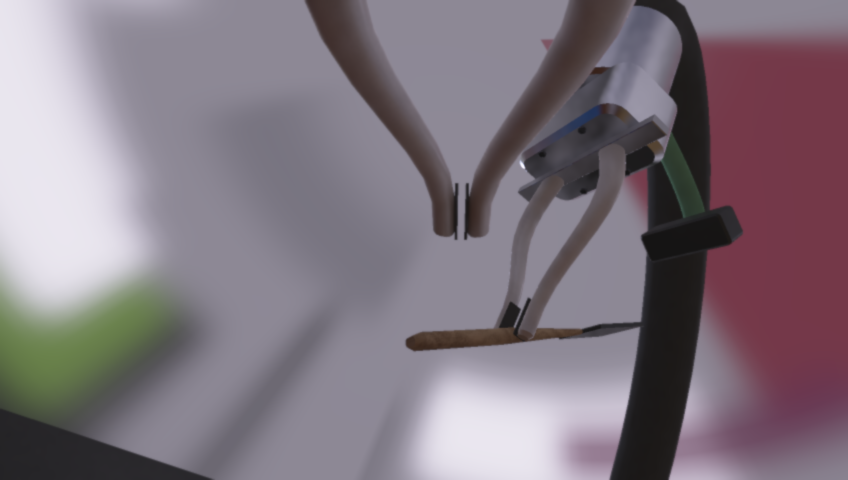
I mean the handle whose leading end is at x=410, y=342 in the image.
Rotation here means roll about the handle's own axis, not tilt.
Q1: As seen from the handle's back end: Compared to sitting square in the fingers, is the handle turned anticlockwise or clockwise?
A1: Clockwise
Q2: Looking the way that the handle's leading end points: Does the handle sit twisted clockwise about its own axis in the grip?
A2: Yes
